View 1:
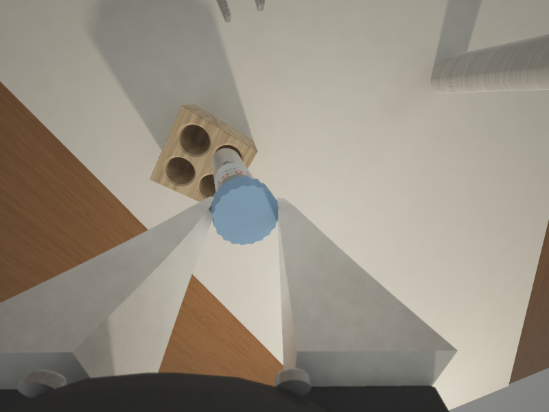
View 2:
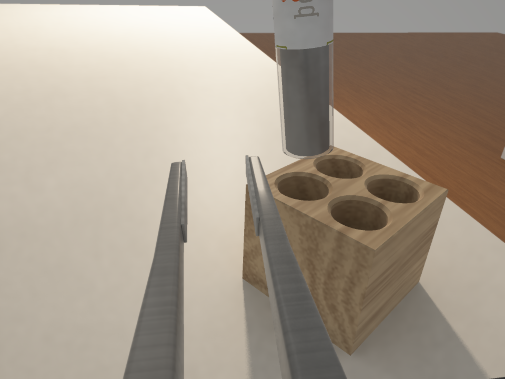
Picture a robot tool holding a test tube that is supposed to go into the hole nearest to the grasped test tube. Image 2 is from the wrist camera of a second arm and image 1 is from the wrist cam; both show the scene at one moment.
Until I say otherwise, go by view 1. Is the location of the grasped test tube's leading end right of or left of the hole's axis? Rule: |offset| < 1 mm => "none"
none
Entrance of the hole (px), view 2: (303, 185)
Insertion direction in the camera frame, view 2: [-0.04, 0.86, 0.50]
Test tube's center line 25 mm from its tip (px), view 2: (306, 106)
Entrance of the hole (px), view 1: (228, 159)
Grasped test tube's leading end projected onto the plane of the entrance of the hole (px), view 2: (303, 187)
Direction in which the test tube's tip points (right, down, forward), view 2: [0.10, 0.88, 0.47]
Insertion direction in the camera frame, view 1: [-0.16, -0.44, 0.88]
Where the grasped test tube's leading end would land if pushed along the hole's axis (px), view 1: (227, 156)
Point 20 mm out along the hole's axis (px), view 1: (227, 164)
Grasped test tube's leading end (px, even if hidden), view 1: (226, 162)
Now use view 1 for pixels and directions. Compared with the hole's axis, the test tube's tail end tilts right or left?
Right
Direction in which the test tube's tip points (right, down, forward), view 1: [-0.29, -0.43, 0.85]
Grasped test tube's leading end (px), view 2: (307, 149)
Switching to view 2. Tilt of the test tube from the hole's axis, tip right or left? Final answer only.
Right
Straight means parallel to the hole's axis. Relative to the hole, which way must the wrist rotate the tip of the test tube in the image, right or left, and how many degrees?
Left, 8 degrees
